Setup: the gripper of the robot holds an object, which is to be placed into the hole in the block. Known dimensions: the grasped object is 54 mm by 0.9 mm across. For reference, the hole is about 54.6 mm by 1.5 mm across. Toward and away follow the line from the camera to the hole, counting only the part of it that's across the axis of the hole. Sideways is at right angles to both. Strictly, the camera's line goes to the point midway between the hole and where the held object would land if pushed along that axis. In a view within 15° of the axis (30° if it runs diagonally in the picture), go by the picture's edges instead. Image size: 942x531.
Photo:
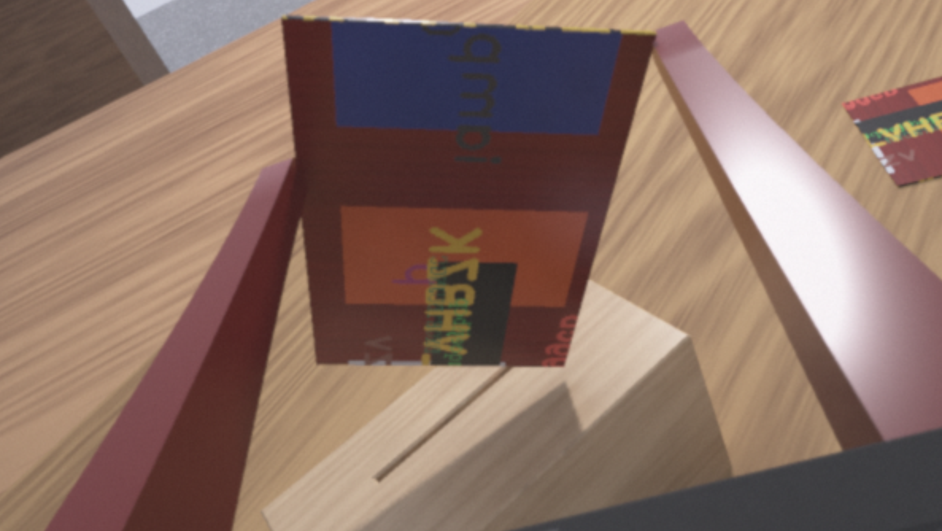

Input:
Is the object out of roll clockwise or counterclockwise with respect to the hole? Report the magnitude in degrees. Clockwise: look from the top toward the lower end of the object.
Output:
35° clockwise

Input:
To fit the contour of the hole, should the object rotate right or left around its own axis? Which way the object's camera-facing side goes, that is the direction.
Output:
Right

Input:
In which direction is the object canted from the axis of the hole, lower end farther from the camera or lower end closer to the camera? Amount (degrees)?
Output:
20° farther

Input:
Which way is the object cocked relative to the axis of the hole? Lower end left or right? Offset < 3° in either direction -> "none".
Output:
Left

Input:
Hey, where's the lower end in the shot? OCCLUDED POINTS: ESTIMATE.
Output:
[441, 364]

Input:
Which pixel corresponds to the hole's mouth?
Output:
[472, 397]

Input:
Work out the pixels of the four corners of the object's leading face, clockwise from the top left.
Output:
[323, 361], [557, 364], [558, 367], [322, 365]

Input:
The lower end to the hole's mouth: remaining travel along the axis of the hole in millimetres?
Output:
13.4 mm

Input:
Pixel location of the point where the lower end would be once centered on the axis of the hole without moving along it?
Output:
[450, 357]

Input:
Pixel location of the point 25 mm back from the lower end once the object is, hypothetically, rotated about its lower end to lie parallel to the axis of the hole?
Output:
[395, 282]

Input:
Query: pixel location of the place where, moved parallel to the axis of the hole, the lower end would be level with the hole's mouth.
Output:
[464, 404]
